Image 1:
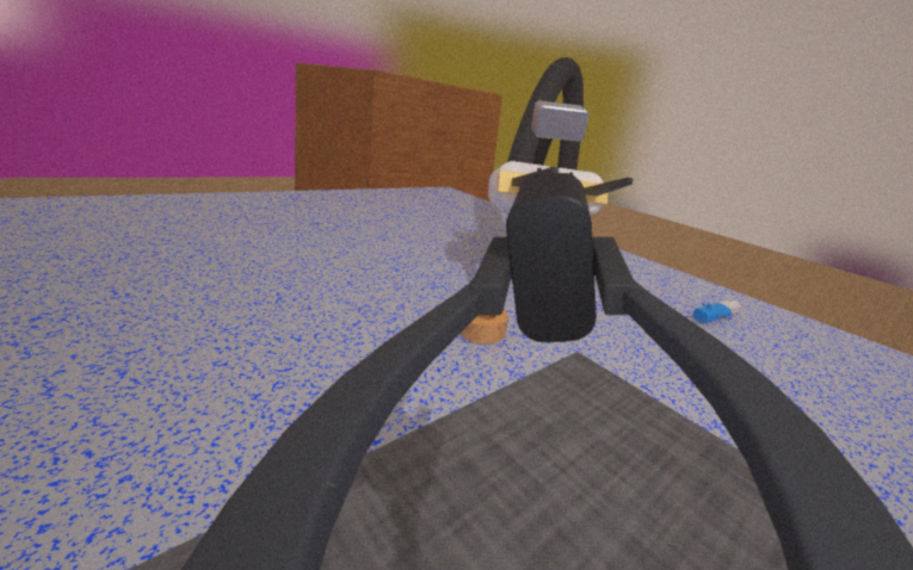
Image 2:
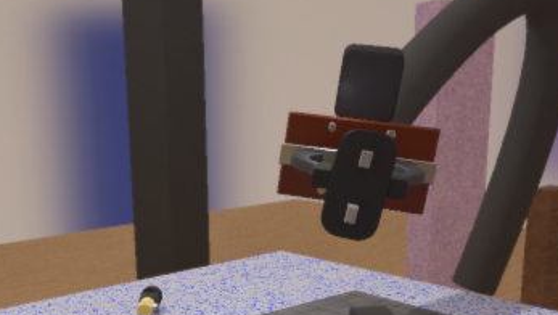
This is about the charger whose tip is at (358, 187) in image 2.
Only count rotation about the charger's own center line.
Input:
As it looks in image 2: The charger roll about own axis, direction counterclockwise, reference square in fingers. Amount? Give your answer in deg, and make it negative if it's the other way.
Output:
-4

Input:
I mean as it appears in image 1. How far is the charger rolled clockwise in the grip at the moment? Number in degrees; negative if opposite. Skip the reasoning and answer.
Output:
-4

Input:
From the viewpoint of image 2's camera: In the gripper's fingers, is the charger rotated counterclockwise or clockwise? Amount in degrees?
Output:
4° clockwise

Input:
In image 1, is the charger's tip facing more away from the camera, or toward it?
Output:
Away

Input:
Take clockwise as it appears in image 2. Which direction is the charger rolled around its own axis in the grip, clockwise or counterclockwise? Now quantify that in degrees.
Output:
4° clockwise
